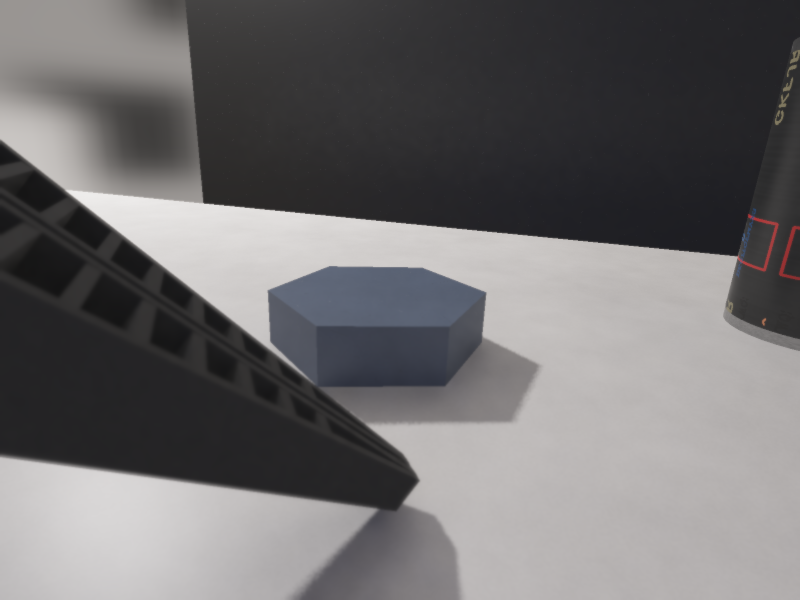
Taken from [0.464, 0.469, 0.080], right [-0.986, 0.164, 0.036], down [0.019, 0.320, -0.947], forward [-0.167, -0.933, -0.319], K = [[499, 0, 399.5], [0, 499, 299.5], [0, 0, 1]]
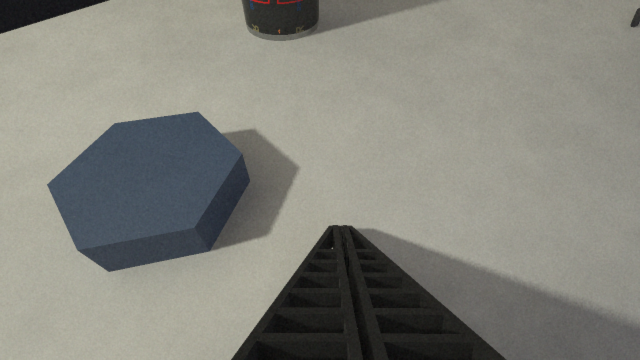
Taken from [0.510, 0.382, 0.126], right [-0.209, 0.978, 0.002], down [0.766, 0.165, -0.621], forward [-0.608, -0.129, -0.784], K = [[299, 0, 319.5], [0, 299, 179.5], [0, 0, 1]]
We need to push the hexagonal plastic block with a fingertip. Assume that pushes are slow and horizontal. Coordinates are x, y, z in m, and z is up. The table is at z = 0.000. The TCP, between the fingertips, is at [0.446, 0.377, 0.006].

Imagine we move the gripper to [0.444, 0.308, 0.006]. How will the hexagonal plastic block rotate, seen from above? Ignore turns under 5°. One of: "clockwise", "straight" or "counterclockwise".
straight

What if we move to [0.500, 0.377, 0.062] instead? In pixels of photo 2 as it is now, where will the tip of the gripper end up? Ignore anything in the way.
[308, 341]

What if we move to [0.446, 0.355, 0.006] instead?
[291, 224]

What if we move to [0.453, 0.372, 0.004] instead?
[325, 247]

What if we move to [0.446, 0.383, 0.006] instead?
[352, 236]

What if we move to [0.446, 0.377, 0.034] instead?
[344, 198]
